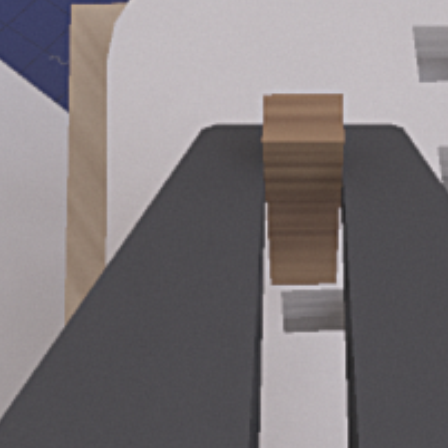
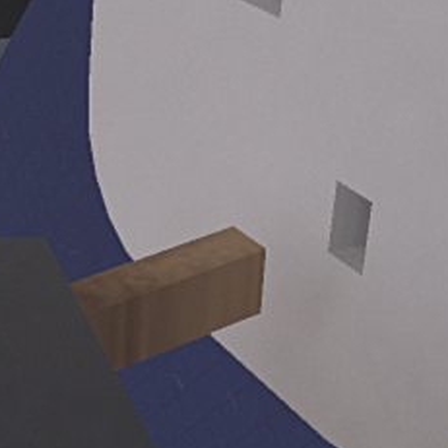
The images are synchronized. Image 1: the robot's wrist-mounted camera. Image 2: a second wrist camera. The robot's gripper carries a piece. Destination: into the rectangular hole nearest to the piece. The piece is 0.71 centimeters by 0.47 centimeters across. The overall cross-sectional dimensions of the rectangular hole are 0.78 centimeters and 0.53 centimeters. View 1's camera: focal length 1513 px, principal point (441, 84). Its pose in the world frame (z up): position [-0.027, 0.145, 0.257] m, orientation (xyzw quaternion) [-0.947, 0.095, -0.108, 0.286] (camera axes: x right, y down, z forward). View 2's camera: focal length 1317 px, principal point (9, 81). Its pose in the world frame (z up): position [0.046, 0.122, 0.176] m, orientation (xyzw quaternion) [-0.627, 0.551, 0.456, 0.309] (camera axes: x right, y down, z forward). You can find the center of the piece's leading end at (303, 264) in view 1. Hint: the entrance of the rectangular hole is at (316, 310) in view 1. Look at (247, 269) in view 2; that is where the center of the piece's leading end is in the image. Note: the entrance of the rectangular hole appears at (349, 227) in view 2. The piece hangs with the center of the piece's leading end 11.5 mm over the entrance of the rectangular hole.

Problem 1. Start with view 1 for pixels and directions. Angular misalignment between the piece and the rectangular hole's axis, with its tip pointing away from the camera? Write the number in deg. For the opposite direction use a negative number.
7

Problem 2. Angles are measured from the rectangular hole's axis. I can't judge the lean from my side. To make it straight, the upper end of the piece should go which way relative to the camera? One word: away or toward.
away

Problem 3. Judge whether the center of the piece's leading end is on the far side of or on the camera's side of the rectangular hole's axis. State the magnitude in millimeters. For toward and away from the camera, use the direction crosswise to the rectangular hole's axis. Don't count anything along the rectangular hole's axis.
1 mm to the camera's side

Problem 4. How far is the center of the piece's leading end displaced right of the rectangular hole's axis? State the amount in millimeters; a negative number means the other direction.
-2

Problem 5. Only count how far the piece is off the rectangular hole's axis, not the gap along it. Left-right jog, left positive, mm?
-2 mm

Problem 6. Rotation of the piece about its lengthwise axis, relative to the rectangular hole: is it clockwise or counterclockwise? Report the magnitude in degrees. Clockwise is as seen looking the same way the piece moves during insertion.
3° clockwise

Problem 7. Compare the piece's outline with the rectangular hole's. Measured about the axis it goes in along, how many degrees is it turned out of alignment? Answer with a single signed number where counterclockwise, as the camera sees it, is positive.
-3 degrees

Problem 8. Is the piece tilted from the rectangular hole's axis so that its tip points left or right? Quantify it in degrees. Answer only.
3° right
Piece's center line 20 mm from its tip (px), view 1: (303, 190)
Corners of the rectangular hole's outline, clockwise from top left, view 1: (280, 290), (347, 288), (351, 330), (283, 333)
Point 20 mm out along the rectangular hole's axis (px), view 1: (331, 225)
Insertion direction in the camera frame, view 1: [-0.15, 0.56, 0.81]
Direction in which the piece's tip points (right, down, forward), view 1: [-0.08, 0.47, 0.88]
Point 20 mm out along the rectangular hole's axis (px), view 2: (170, 262)
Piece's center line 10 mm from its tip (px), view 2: (160, 301)
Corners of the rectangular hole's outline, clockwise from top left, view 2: (336, 180), (372, 202), (362, 276), (327, 251)
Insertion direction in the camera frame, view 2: [0.91, -0.11, 0.39]
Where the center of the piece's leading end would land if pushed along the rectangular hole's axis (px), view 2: (346, 249)
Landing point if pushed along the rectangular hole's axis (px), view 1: (296, 311)

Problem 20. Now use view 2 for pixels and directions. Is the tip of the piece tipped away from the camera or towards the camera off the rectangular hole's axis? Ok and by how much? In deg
3° away
